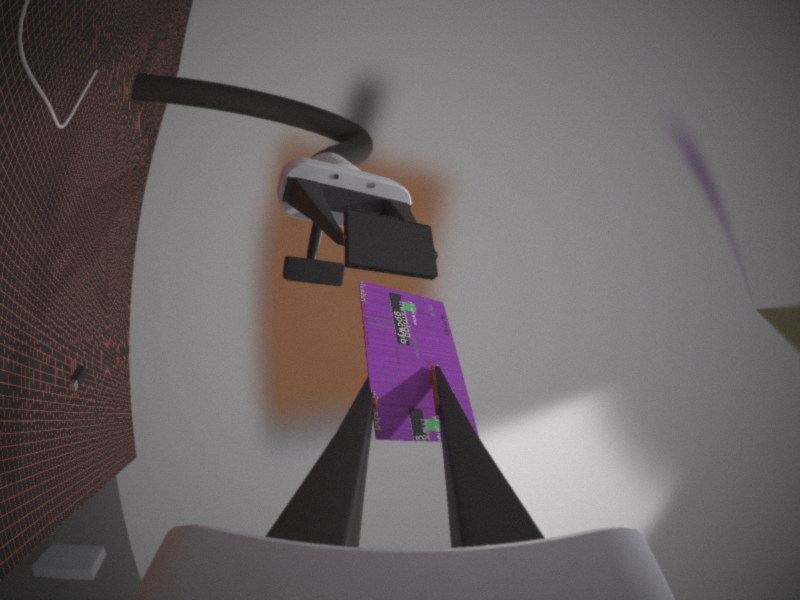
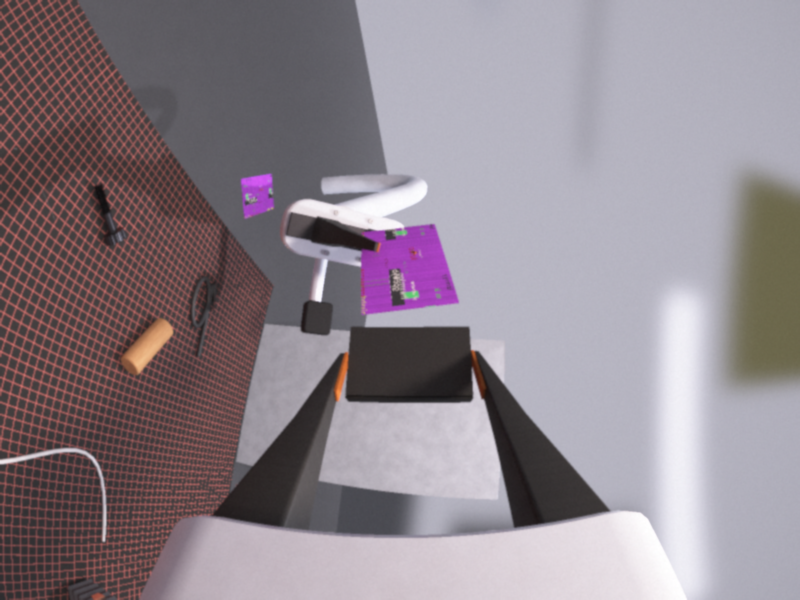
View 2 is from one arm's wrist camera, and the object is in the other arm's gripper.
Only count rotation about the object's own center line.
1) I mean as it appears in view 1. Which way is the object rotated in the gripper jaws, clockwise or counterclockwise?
clockwise
